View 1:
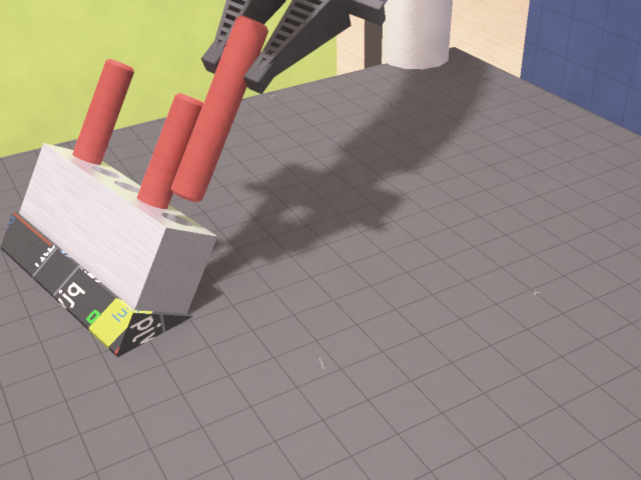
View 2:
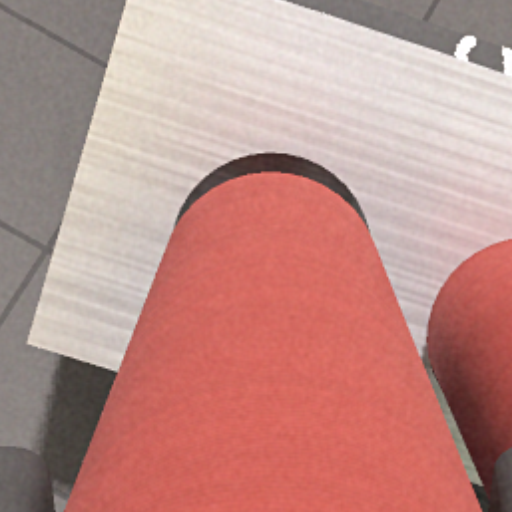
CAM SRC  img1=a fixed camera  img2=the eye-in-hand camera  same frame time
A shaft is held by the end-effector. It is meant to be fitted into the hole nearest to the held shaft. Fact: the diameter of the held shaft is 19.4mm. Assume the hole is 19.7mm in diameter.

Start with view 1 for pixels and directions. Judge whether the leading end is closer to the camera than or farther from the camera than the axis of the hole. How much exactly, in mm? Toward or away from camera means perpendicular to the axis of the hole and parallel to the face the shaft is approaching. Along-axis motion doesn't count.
0.0 mm

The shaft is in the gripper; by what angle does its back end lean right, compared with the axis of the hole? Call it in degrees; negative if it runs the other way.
0

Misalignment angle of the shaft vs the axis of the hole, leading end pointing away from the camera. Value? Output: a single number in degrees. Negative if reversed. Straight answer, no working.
0
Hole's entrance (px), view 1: (177,219)
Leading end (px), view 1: (185,197)
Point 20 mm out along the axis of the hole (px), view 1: (189,187)
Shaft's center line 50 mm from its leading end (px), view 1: (216,116)
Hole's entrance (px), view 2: (271,254)
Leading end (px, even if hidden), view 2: (270,279)
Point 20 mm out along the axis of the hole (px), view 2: (271,291)
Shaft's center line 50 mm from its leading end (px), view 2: (271,424)
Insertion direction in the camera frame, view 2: [0.00, -0.26, 0.97]
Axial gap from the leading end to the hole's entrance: 14.3 mm
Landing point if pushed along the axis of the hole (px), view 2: (270,254)
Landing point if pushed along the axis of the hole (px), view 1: (177,219)
